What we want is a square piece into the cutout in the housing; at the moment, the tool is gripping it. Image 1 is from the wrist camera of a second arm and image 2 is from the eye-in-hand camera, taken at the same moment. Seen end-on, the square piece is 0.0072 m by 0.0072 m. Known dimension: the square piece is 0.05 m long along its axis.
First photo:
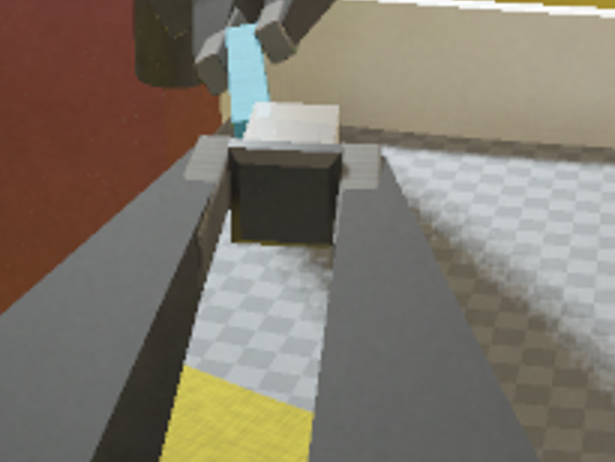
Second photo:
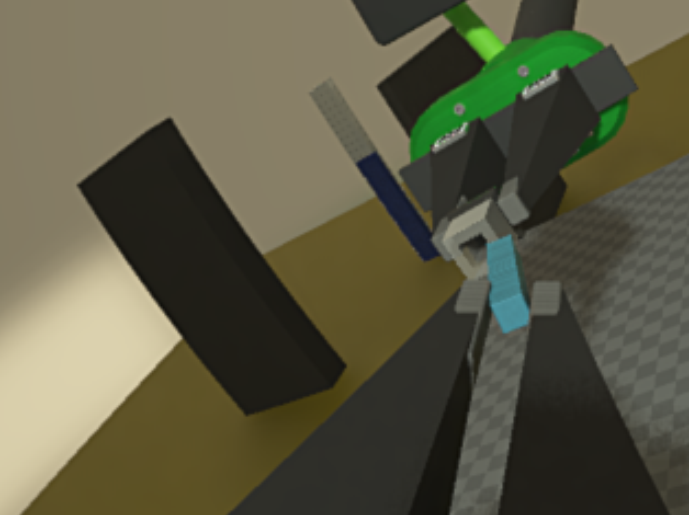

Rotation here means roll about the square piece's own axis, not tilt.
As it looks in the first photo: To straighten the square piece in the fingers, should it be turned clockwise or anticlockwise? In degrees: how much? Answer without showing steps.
22° anticlockwise
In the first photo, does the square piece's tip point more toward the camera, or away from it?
toward
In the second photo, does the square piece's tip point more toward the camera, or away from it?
away
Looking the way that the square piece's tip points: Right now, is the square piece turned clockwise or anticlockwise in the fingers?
anticlockwise
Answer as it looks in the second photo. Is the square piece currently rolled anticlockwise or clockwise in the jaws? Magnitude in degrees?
22° anticlockwise
